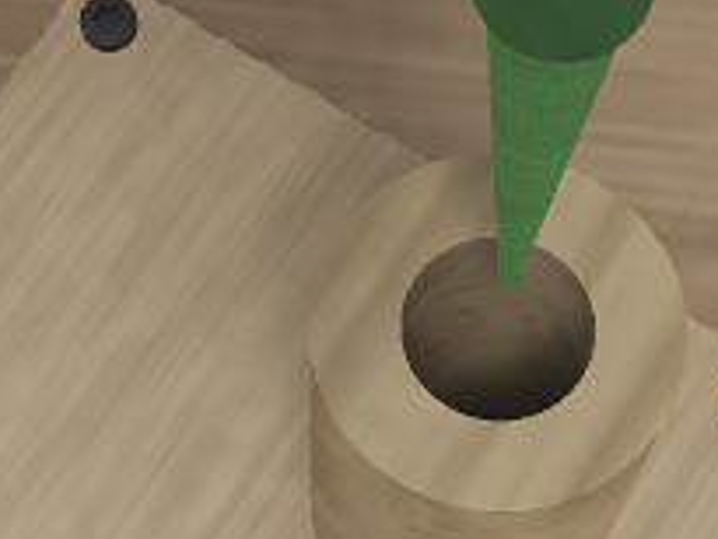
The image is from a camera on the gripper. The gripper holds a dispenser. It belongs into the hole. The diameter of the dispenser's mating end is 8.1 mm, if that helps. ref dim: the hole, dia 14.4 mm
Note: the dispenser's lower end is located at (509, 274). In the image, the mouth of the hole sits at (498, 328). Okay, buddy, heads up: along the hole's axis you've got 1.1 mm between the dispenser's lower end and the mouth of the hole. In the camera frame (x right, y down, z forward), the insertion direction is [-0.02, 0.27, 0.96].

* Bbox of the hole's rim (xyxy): [400, 237, 595, 421]
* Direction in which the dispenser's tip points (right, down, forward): [0.00, 0.23, 0.97]
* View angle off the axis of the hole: 20 degrees
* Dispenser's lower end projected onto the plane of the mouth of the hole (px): (508, 279)
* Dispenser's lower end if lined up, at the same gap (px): (499, 323)

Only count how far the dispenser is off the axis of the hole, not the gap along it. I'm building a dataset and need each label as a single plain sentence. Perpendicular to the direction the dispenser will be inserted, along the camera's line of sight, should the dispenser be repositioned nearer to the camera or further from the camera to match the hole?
It should be repositioned nearer to the camera.

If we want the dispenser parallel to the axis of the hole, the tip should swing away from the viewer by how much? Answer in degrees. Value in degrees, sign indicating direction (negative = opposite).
-2

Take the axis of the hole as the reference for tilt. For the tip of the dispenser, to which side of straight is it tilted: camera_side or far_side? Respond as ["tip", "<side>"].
["tip", "far_side"]
